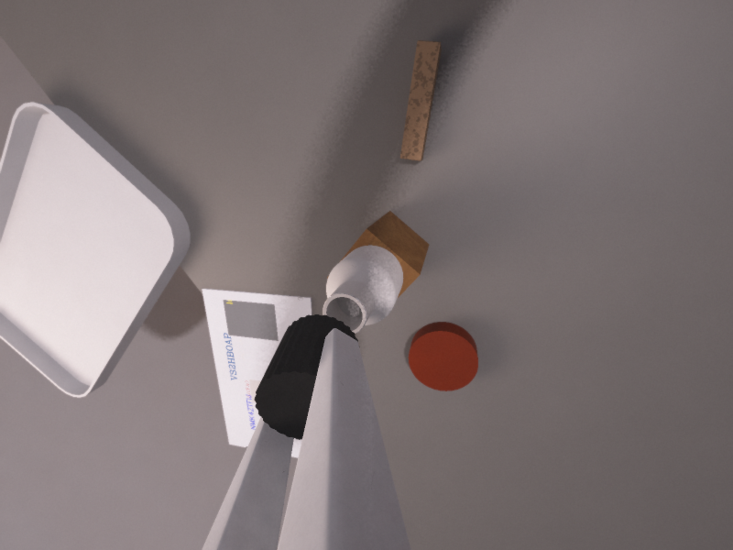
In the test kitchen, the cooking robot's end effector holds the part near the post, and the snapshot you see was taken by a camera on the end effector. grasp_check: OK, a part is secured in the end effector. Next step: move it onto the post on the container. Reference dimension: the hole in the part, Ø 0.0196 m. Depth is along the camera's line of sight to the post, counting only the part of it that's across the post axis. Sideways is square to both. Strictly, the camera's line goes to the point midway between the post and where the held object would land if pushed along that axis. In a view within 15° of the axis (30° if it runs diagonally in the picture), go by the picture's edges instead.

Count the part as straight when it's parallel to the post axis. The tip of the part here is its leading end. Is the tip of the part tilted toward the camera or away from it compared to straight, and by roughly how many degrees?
Toward the camera, 2°

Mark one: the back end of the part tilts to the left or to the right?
right

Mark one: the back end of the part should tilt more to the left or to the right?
left
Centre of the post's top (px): (344, 314)
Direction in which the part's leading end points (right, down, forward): [0.09, -0.45, 0.89]
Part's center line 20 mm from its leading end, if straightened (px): (294, 384)
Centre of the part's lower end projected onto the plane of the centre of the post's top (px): (344, 314)
